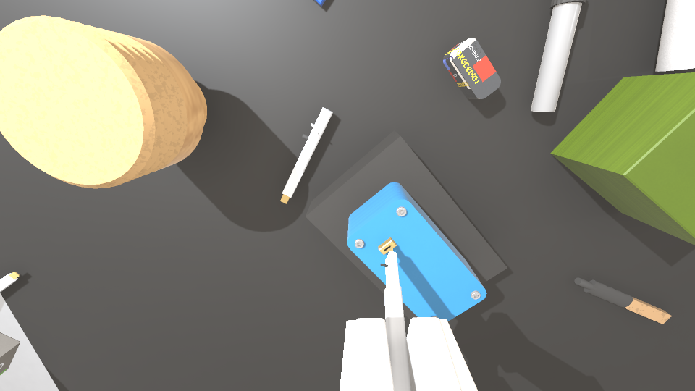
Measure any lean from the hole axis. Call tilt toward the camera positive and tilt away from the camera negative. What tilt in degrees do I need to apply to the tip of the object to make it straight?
-7°

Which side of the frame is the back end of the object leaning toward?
Left

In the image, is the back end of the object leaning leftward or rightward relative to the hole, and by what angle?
Leftward, 6°

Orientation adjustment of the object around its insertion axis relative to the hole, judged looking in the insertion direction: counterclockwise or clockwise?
clockwise

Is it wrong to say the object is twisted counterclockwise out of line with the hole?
No

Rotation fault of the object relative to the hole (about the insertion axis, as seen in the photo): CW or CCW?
CCW

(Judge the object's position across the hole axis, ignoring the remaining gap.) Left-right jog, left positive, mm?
1 mm
